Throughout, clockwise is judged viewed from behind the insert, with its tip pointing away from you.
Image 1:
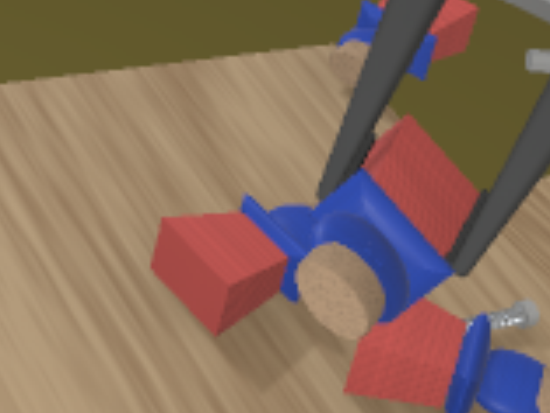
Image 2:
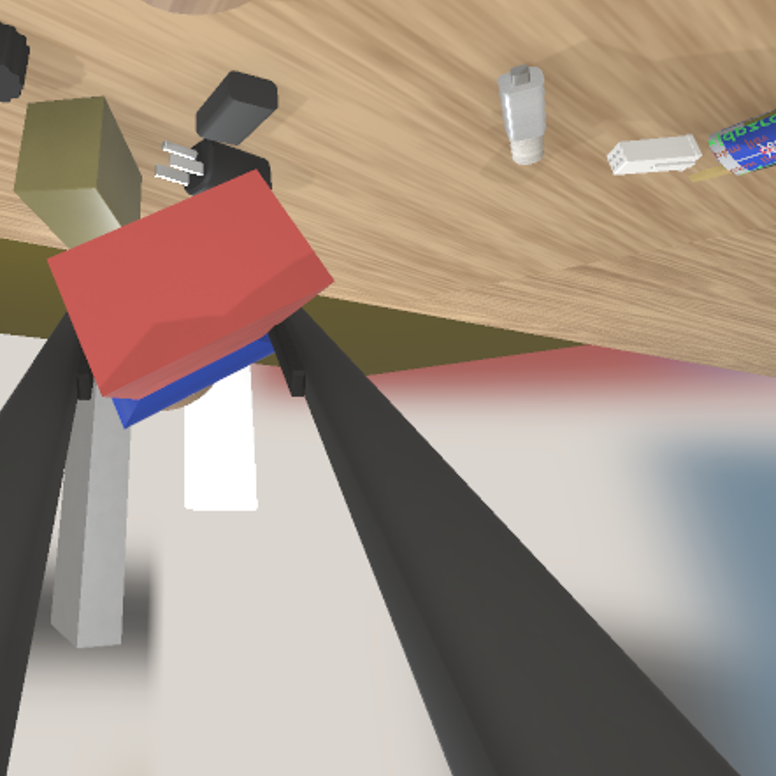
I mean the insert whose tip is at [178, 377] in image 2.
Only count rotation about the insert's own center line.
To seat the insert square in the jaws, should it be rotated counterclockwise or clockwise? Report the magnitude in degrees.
Clockwise, 25°
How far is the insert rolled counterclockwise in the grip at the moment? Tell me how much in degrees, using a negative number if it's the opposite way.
25
